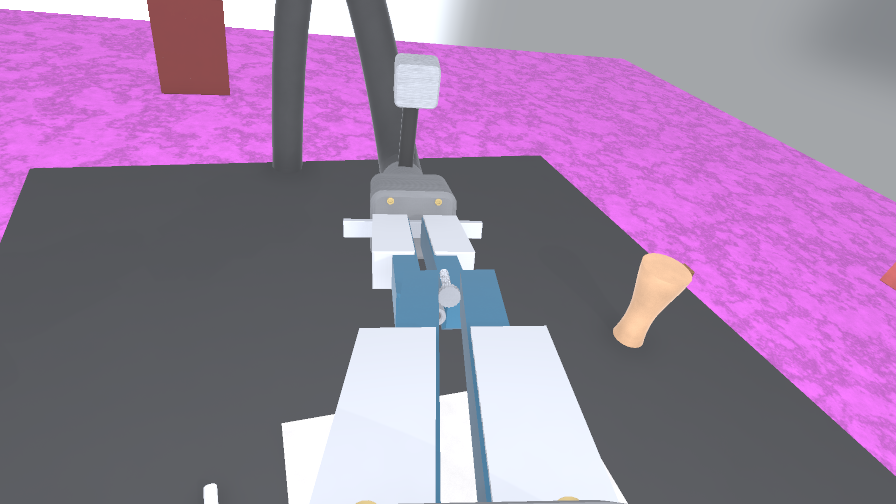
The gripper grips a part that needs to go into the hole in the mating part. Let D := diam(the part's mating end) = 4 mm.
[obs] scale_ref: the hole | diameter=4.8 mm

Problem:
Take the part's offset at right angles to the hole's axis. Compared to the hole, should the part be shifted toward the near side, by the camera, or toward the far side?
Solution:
Toward the far side, 22 mm.
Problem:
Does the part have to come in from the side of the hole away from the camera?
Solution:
No
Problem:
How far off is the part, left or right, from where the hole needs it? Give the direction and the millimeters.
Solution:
9 mm right
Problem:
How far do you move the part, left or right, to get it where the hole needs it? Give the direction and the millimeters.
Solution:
9 mm left
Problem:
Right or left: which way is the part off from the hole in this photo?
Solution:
It's off to the right.
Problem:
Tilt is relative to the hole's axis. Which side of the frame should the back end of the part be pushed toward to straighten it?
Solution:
Right
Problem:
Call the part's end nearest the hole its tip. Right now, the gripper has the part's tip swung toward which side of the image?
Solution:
Right
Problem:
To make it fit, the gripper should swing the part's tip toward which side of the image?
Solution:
Left
